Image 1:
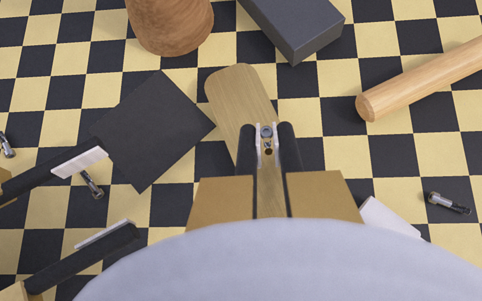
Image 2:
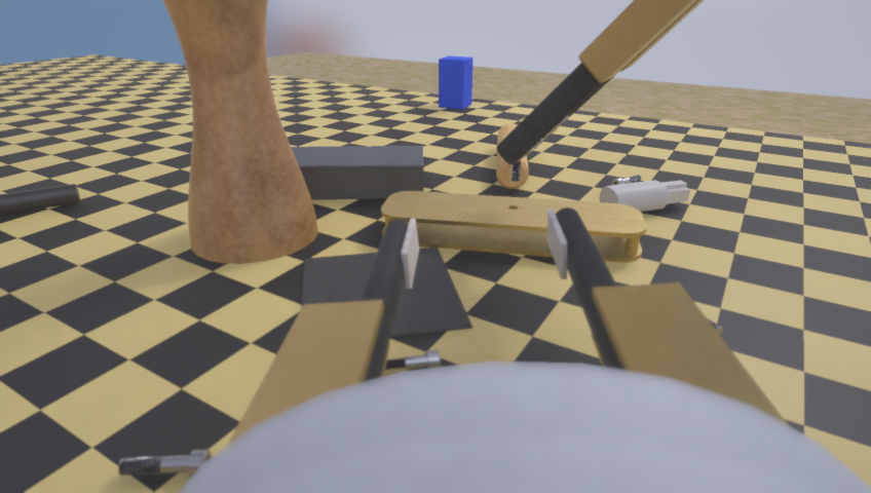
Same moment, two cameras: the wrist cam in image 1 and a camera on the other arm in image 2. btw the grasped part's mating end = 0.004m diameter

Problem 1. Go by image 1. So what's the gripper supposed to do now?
It's lined up and straight, so slide it straight in.

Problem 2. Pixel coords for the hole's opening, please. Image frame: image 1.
[268, 151]

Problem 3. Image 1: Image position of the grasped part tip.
[267, 144]

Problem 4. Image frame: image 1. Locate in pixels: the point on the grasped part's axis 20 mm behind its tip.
[266, 131]

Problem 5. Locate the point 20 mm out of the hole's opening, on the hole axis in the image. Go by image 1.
[267, 139]

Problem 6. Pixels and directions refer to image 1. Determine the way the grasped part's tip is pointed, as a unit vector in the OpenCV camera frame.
[0.11, 0.30, 0.95]

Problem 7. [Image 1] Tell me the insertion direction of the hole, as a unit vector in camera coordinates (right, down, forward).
[0.10, 0.29, 0.95]

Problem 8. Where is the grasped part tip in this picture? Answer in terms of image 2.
[515, 180]

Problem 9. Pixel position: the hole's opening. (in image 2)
[512, 207]

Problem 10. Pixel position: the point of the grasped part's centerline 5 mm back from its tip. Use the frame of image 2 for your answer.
[516, 169]

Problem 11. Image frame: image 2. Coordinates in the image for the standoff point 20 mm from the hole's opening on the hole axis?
[515, 165]

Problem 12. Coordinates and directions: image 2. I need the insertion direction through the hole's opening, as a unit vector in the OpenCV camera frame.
[0.00, 0.89, 0.45]

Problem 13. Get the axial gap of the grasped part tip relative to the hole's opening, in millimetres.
13.3 mm

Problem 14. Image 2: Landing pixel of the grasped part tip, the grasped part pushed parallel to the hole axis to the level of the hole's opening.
[513, 207]

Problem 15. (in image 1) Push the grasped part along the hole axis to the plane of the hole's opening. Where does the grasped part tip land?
[267, 151]

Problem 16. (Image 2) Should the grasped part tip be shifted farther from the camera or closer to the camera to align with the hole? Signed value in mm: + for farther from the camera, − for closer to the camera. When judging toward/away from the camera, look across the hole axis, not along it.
0.5

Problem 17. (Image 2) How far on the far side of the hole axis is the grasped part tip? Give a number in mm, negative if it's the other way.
-0.5
